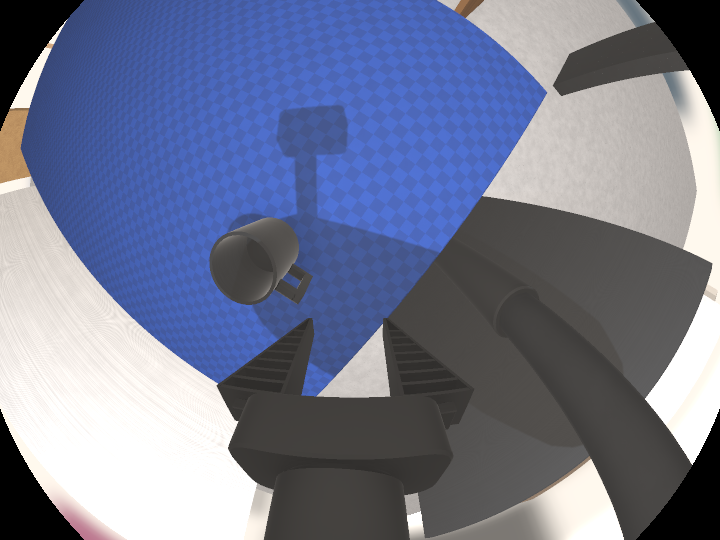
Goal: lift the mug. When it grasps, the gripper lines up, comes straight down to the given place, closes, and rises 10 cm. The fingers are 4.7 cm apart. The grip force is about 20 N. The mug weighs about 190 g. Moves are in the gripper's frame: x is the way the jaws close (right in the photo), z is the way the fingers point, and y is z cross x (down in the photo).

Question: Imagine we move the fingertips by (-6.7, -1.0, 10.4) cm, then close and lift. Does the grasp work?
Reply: Yes
